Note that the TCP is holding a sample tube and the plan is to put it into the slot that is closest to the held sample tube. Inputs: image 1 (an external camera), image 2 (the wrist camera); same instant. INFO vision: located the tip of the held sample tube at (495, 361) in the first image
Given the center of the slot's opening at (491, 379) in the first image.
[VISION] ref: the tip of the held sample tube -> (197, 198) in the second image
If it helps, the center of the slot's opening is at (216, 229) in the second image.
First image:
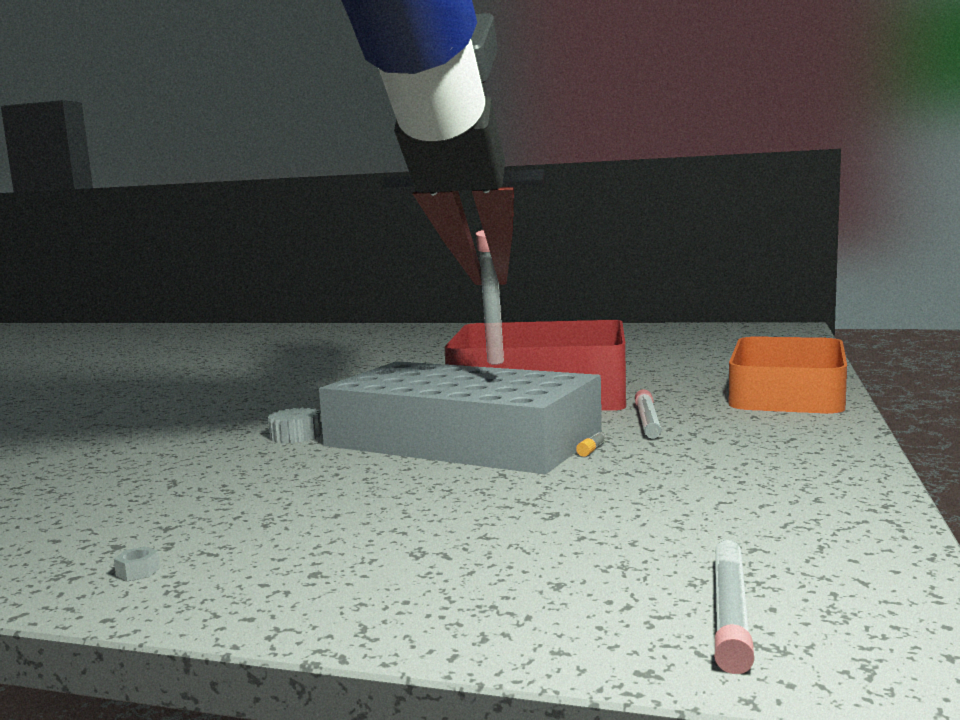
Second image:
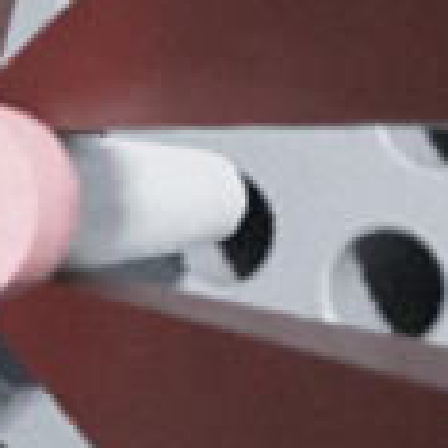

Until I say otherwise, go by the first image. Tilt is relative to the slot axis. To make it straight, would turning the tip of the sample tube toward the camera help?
Yes
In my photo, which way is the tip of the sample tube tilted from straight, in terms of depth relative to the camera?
Away from the camera
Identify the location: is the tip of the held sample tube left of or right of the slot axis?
right
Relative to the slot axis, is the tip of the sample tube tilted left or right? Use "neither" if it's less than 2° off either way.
neither
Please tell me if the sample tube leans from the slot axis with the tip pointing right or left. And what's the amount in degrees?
right, 1°
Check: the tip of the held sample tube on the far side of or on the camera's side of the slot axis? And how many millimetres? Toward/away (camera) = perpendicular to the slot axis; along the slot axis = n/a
camera's side, 4.9 mm
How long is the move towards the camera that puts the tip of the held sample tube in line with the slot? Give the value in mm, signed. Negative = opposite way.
-4.9
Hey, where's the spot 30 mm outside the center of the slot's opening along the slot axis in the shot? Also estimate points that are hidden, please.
(489, 342)
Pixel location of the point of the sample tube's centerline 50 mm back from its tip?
(491, 301)
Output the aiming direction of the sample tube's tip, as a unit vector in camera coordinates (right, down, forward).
[0.07, 0.90, 0.43]
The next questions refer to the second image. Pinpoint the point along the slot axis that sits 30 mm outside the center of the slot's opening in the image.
(118, 238)
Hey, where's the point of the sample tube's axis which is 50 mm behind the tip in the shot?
(107, 200)
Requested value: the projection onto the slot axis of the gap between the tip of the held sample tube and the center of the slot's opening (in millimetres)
15.4 mm
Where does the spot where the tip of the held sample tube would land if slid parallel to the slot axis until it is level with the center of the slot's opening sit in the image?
(243, 196)
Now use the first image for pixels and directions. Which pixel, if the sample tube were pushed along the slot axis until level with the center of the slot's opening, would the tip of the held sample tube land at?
(496, 381)
